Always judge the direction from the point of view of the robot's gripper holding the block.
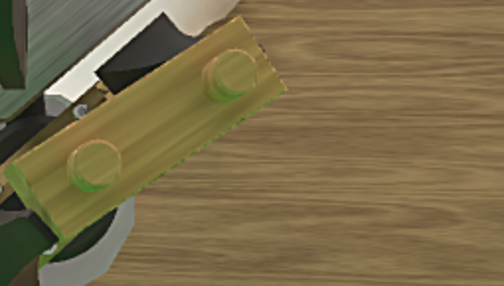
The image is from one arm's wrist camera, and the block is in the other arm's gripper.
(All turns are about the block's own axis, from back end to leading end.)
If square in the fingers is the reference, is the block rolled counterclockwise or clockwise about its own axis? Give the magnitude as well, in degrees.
8° counterclockwise
